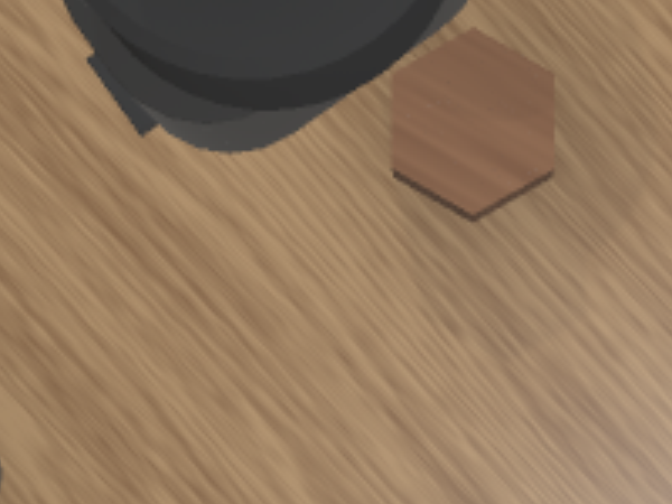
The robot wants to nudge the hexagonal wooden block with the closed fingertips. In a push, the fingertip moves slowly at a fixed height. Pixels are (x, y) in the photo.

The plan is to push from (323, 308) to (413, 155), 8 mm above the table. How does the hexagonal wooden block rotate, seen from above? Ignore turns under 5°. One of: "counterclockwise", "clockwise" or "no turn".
clockwise
